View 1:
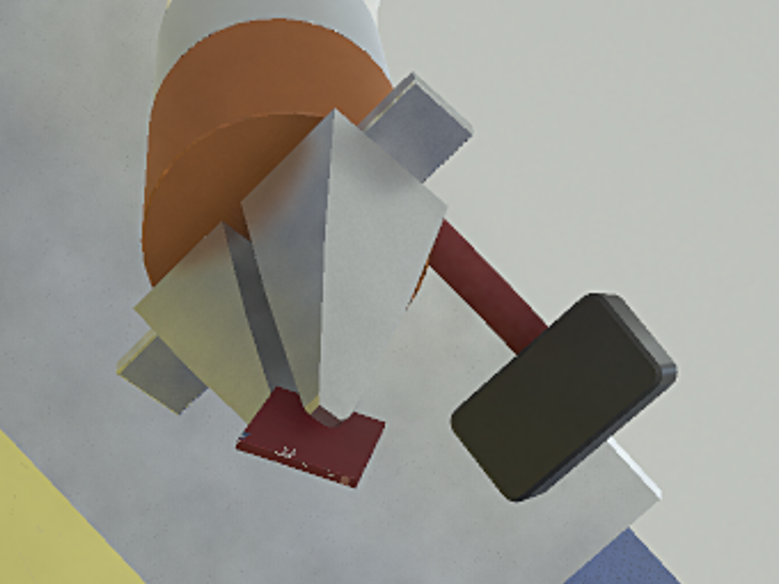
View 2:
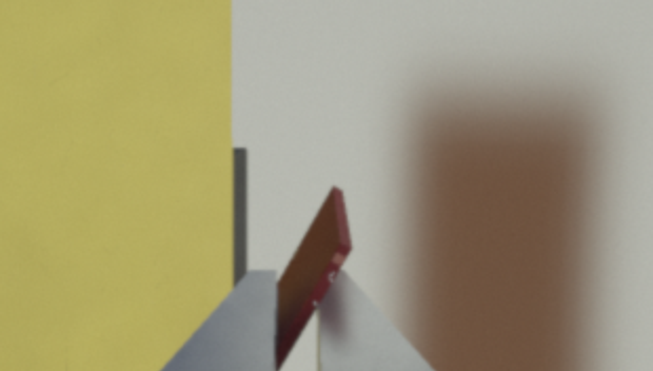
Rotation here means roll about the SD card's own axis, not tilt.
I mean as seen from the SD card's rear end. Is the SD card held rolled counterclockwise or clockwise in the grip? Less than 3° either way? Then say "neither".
Clockwise
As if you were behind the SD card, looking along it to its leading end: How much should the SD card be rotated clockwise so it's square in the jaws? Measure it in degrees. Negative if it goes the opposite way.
-28
